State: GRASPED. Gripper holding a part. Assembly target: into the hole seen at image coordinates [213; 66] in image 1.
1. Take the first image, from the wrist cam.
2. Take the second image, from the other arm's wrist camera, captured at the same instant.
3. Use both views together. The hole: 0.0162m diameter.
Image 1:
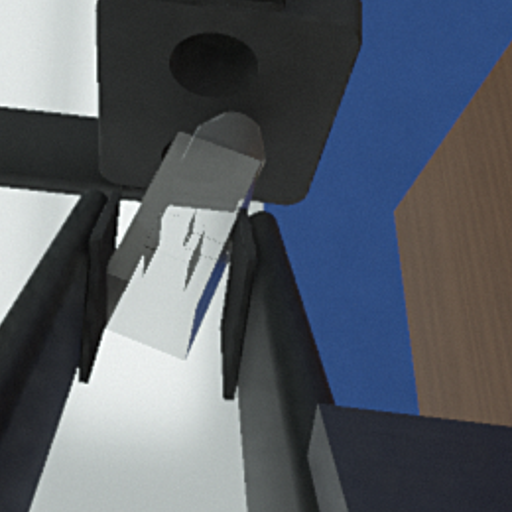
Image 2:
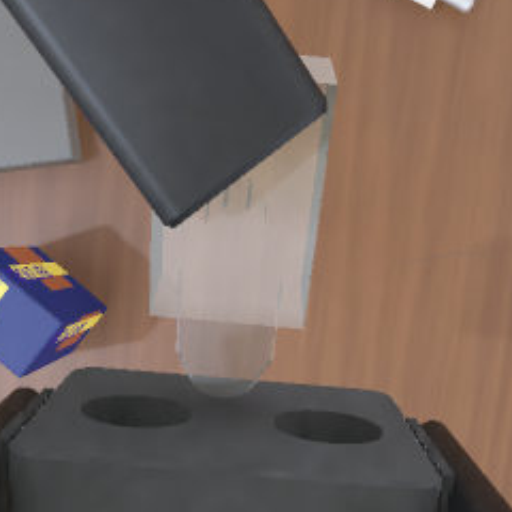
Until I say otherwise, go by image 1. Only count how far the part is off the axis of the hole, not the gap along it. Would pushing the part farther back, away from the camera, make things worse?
Yes
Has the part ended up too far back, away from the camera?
Yes
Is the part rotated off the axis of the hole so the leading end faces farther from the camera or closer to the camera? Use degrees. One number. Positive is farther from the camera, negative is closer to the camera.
1
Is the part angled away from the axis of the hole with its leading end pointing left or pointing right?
Right
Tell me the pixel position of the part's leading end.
[238, 129]
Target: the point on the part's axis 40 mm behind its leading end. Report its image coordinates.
[156, 298]
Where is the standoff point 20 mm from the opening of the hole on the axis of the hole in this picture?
[204, 153]
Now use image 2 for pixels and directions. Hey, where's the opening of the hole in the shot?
[137, 410]
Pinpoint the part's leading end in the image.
[222, 381]
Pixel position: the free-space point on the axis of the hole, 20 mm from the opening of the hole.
[144, 269]
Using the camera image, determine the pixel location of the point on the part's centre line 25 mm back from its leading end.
[235, 218]
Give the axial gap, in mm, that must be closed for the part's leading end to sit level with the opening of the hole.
3.7 mm
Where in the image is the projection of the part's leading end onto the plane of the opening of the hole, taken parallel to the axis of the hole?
[220, 405]
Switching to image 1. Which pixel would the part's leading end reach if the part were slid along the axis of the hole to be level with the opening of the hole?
[239, 114]
